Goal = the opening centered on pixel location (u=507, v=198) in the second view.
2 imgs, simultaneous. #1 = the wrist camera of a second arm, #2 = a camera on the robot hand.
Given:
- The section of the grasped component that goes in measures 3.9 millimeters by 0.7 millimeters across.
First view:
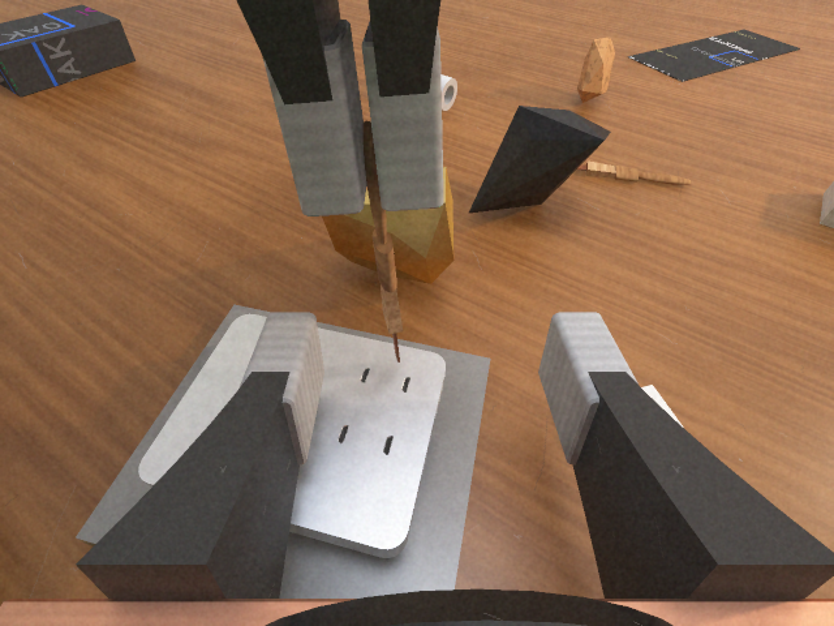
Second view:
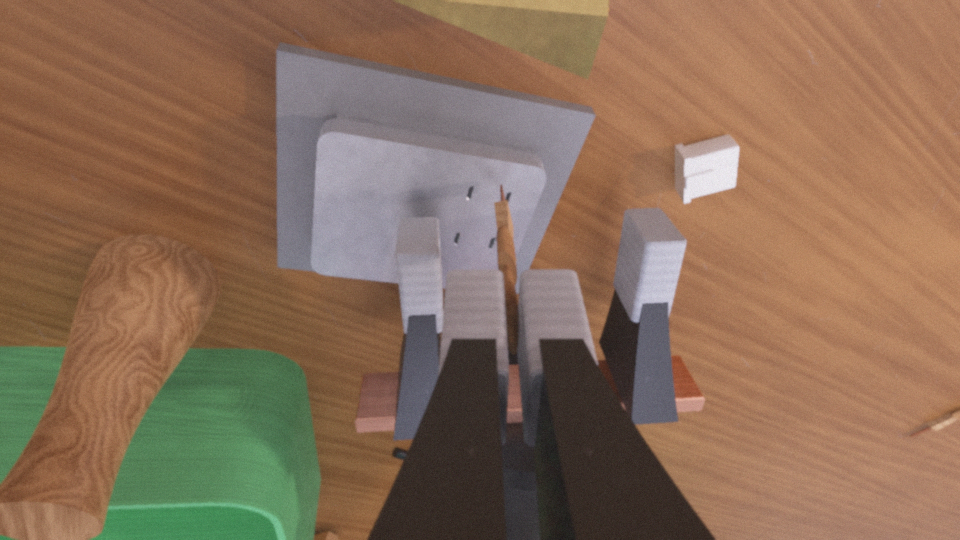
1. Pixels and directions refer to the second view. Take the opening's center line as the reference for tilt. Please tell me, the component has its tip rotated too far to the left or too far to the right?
Too far to the right.

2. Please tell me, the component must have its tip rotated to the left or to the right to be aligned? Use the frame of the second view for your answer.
To the left.

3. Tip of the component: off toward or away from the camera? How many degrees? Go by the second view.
Away, 8°

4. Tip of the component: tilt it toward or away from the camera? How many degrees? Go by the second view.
Toward, 8°

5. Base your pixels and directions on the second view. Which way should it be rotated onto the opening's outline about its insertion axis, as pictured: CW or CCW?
CW

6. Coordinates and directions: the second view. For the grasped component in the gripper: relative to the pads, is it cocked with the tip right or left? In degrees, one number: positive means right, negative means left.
0

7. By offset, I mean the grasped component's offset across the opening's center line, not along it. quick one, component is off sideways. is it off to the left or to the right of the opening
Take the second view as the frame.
to the left

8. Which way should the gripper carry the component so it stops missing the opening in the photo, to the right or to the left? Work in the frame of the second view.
It should carry it to the right.

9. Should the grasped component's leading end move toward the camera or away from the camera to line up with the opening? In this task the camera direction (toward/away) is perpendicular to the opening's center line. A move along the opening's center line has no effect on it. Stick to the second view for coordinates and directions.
away

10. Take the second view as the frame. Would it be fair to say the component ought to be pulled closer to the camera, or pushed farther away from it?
pushed
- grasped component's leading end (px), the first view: (397, 358)
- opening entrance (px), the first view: (405, 384)
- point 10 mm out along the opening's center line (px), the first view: (406, 361)
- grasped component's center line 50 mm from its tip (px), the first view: (373, 171)
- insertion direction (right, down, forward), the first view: [-0.02, 0.66, 0.75]
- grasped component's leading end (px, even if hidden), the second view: (502, 189)
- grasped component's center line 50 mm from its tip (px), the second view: (510, 316)
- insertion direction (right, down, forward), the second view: [-0.09, -0.69, 0.71]
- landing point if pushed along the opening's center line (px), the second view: (500, 182)
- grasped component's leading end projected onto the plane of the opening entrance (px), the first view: (397, 365)
